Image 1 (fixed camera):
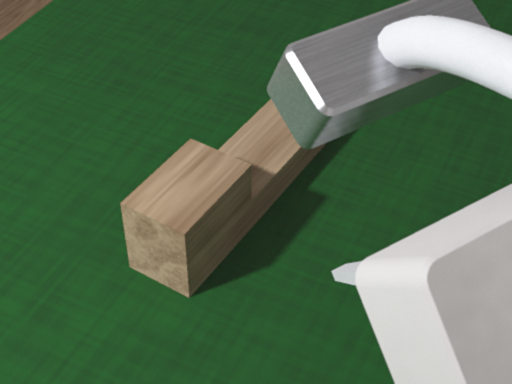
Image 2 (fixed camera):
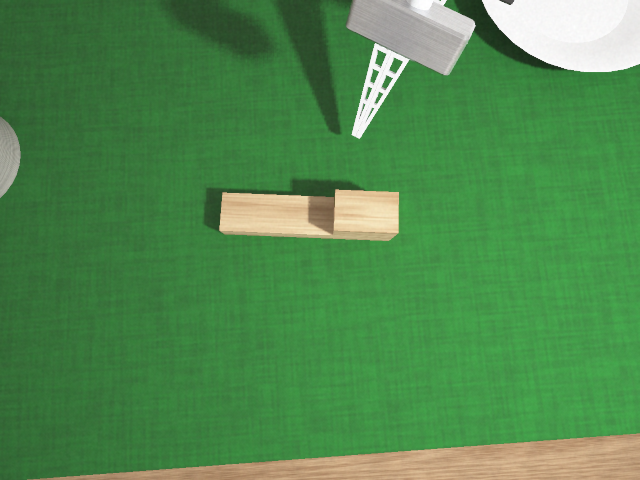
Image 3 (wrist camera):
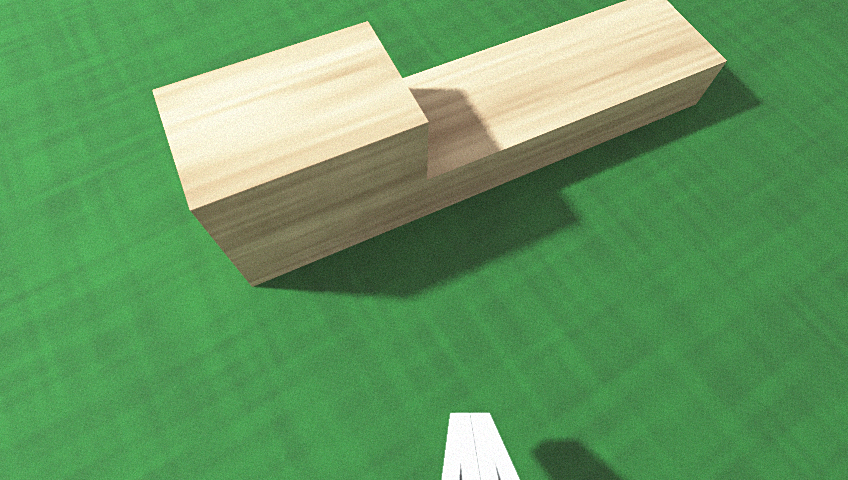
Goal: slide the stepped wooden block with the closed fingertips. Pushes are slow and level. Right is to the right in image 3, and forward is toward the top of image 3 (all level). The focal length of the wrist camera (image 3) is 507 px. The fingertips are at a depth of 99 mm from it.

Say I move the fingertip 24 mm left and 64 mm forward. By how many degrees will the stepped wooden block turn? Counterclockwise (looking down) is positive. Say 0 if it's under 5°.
-10

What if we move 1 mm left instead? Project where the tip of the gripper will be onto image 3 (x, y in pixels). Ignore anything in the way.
[465, 422]

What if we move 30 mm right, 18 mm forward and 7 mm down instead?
[596, 343]

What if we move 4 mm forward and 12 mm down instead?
[463, 410]
